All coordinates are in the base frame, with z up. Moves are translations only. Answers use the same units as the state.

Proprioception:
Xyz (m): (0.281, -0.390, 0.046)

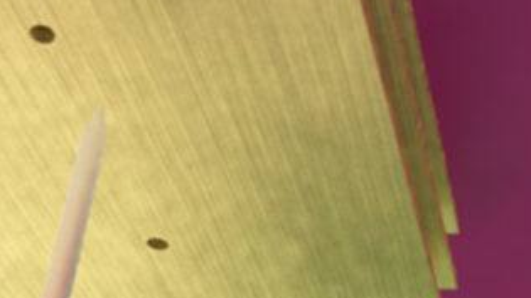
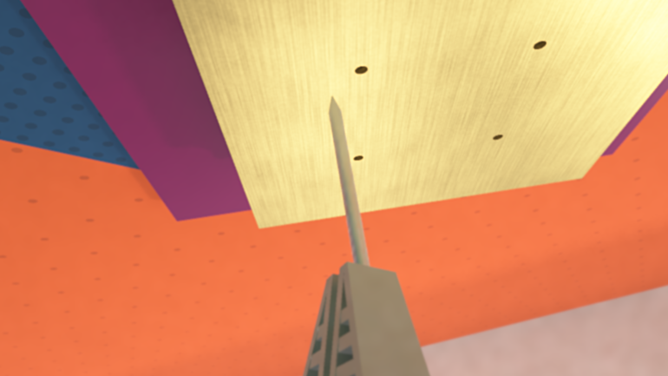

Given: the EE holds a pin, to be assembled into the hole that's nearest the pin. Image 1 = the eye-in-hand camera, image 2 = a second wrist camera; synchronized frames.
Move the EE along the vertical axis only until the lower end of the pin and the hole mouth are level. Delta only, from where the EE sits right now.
(0.000, 0.000, -0.009)

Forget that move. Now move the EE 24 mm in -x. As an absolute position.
(0.257, -0.390, 0.046)
